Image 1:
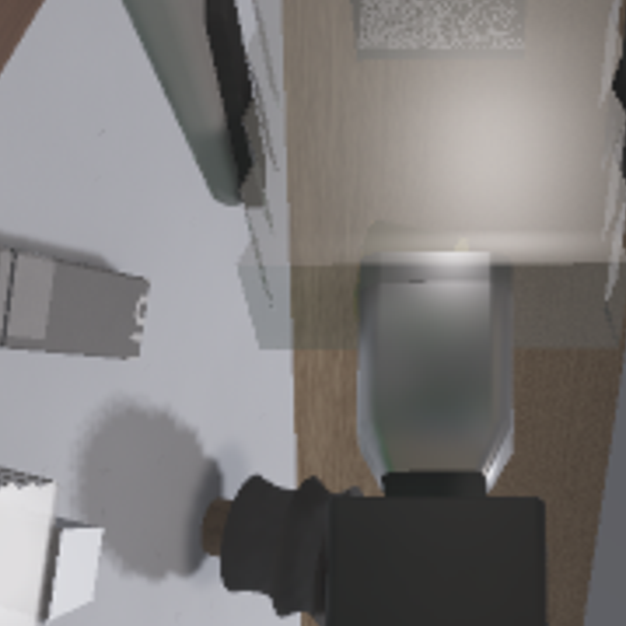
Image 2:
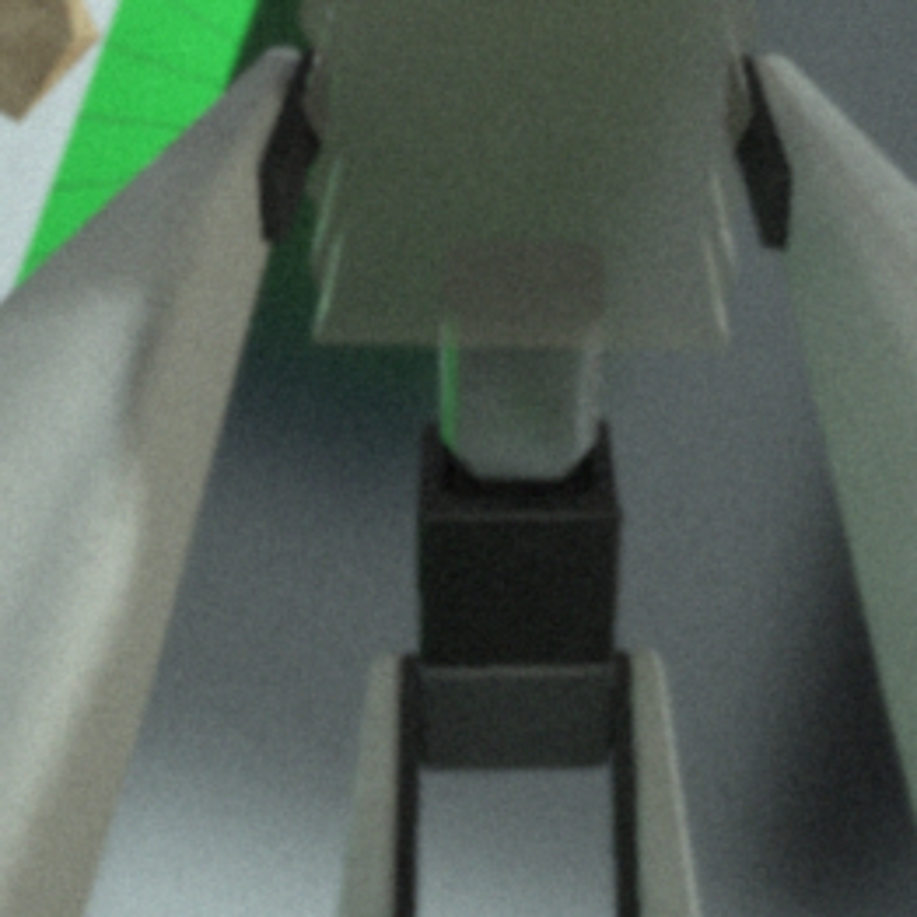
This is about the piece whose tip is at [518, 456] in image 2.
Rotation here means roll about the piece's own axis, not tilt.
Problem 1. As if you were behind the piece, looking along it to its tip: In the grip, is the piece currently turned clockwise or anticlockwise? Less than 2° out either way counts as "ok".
ok

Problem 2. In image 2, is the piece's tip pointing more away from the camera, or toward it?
away
